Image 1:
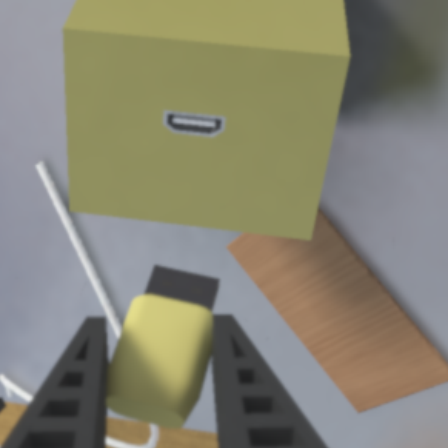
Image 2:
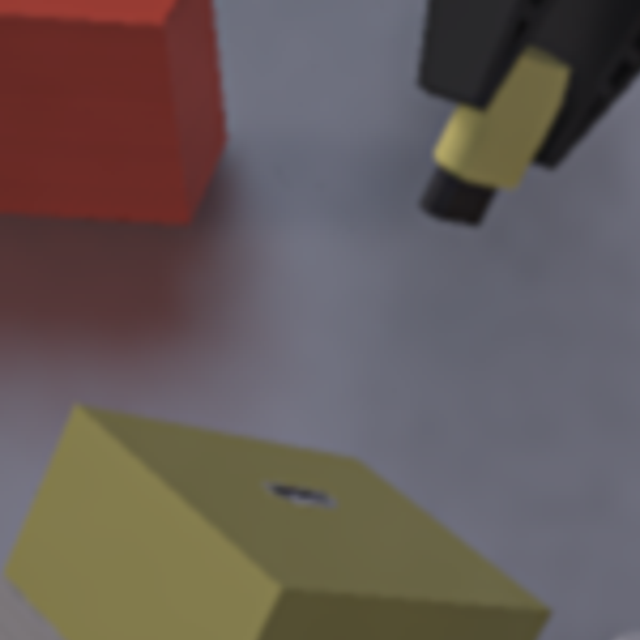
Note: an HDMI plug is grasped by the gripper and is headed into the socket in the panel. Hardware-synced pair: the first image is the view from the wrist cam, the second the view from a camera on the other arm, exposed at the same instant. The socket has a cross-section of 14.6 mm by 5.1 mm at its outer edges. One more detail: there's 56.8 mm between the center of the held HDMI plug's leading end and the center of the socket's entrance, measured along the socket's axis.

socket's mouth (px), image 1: (193, 124)
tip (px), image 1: (187, 277)
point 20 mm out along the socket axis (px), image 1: (185, 169)
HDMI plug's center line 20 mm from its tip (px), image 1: (161, 359)
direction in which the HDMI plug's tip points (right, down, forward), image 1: [0.28, -0.69, 0.67]
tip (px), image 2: (452, 218)
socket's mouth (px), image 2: (303, 496)
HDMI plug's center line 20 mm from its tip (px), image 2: (504, 116)
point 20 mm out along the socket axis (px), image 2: (349, 399)
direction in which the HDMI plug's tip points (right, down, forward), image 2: [-0.47, 0.77, 0.43]
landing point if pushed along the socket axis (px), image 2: (317, 497)
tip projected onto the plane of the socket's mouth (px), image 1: (209, 124)
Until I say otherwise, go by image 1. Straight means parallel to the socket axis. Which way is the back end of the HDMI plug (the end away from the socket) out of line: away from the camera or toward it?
Away from the camera
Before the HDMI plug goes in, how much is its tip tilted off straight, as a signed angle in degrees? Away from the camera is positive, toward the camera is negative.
-9°
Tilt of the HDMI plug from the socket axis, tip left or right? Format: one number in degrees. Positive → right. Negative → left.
8
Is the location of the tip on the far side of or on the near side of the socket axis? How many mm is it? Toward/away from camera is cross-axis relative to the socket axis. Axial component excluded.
0.7 mm to the near side
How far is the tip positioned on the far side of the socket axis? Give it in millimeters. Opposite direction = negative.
-0.7
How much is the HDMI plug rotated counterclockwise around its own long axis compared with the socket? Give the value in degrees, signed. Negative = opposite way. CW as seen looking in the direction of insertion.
1
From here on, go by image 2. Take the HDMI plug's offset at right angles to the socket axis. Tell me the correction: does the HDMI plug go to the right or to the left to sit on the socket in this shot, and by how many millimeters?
To the left, 2.4 millimeters
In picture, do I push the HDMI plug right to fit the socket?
No
